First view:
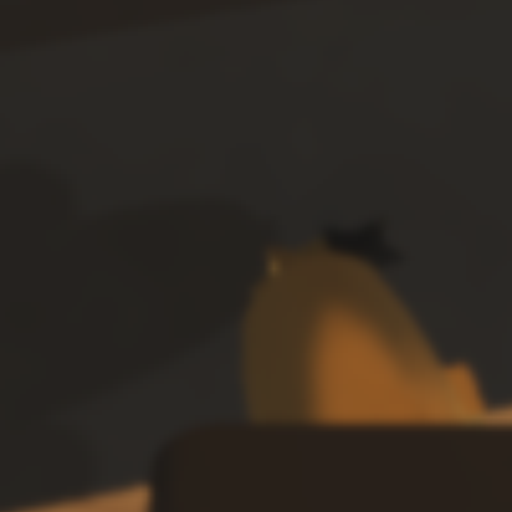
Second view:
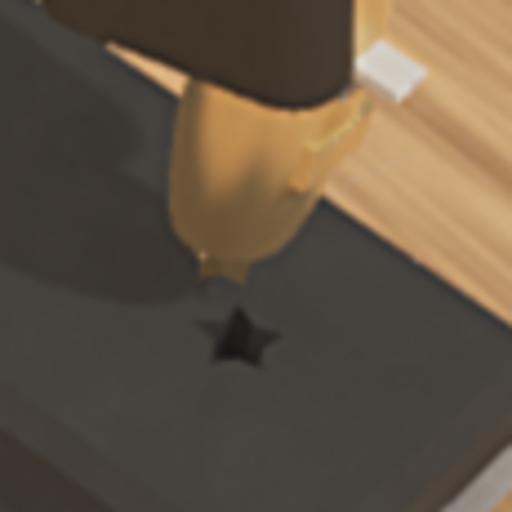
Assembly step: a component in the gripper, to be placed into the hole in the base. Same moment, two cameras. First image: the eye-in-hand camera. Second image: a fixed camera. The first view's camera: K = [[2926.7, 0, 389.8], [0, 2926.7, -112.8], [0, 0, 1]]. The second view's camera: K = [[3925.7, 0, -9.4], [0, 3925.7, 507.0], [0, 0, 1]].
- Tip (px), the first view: (295, 269)
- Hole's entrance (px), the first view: (354, 255)
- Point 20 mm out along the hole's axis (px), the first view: (456, 502)
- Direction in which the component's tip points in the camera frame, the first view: [-0.27, -0.54, 0.80]
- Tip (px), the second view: (220, 259)
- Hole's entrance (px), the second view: (238, 339)
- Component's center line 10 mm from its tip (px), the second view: (252, 157)
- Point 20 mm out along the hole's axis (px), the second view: (304, 136)
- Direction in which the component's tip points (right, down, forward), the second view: [-0.17, 0.64, 0.75]
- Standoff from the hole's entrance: 3 mm
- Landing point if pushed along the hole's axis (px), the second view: (212, 287)
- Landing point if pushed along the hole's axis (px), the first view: (283, 237)
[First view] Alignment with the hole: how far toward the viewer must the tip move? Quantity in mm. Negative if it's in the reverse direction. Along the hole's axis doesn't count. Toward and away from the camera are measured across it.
-3
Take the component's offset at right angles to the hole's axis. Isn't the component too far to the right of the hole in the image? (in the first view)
No
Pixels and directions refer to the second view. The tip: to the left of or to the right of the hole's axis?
Left
